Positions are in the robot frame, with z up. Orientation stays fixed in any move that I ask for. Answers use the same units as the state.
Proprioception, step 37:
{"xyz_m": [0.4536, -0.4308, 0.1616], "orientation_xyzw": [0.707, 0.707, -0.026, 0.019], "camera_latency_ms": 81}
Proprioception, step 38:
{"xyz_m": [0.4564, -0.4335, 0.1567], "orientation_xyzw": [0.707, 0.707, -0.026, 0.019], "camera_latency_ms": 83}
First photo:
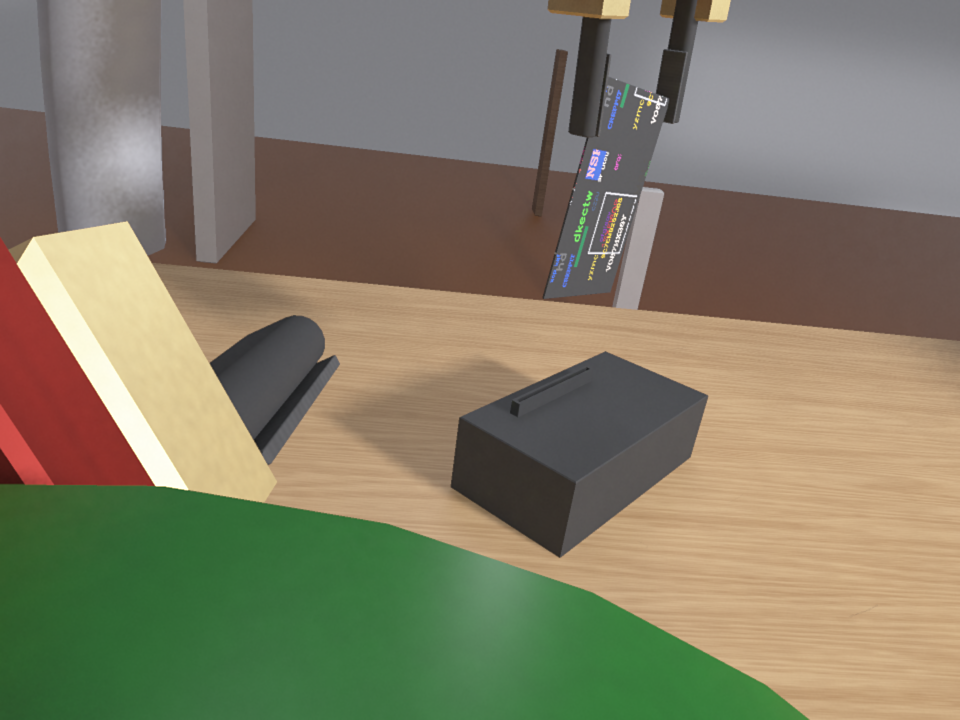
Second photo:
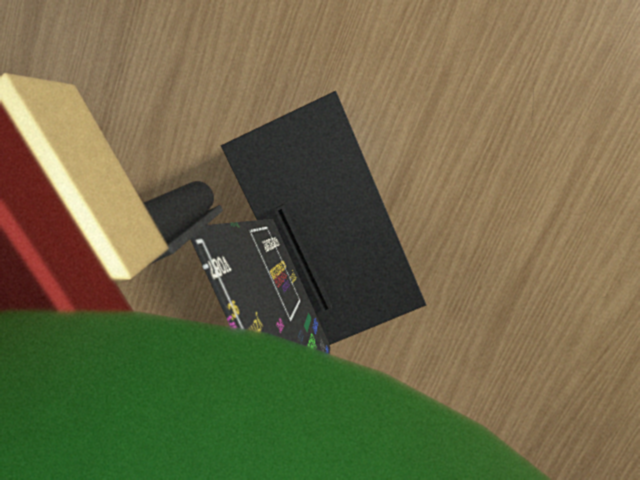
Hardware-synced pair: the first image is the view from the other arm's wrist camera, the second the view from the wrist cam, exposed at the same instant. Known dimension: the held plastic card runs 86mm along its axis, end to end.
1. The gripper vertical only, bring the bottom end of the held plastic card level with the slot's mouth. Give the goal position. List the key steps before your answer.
Now at [0.4564, -0.4335, 0.1567]
Move by [0.0000, 0.0000, -0.0436]
x: 0.4564 + 0.0000 = 0.4564
y: -0.4335 + 0.0000 = -0.4335
z: 0.1567 - 0.0436 = 0.1131
=> [0.4564, -0.4335, 0.1131]
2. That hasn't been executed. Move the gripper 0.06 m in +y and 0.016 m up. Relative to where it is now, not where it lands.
[0.0000, 0.0600, 0.0160]
